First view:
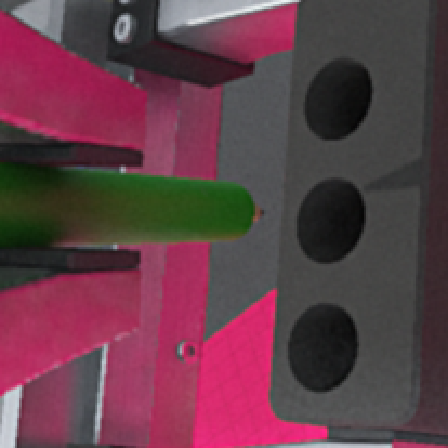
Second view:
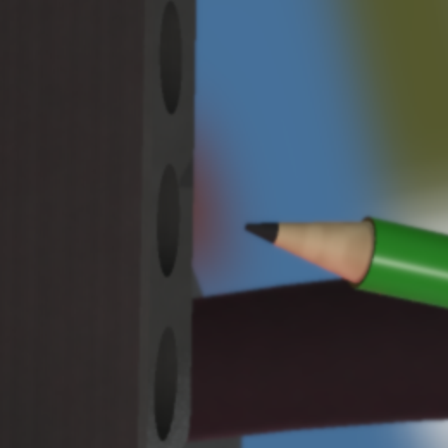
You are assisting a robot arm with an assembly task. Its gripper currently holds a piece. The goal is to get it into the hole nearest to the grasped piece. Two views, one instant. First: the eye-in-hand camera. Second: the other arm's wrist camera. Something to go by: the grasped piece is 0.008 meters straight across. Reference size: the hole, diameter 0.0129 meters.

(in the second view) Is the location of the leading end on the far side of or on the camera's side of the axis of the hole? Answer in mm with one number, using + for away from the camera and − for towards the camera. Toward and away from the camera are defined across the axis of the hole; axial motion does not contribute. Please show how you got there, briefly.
The second view: leading end at (245, 226), hole at (168, 220)
The first view: leading end at (261, 212), hole at (330, 220)
Let g be the gap along the axis, d the offset away from the second view's camera, and s the offset downward in the second view
s ≈ 0.5 mm
In the second view it looks 8.3 mm out along the axis: 0.98 g + 0.2 d = 8.3
In the first view it looks 9.7 mm out along the axis: 0.64 g - 0.74 d - 0.2 s = 9.7
Solving: g = 9.5 mm, d = -5.0 mm
So: -5.0
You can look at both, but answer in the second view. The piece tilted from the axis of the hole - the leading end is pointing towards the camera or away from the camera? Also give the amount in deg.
22 degrees towards
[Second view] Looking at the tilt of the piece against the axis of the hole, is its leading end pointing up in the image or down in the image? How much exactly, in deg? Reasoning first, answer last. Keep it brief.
Leading end at (245, 226)
20 mm back along its center line: (417, 264)
If it were straight, that would be at (436, 231)
The difference has a component of 34.7 px down in the image
At about 9.32 px/mm, that's 34.7 / 9.32 = 3.7 mm
Its back end leans asin(3.7 / 20) = 11° that way, so its leading end points up in the image
So: 11 degrees up
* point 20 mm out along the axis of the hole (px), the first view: (238, 192)
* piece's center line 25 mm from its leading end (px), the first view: (193, 210)
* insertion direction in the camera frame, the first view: [0.67, 0.22, 0.71]
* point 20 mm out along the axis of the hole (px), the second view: (346, 224)
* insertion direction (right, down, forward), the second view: [-0.99, -0.01, 0.17]
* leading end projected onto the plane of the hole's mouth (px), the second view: (159, 224)
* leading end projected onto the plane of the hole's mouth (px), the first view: (303, 225)
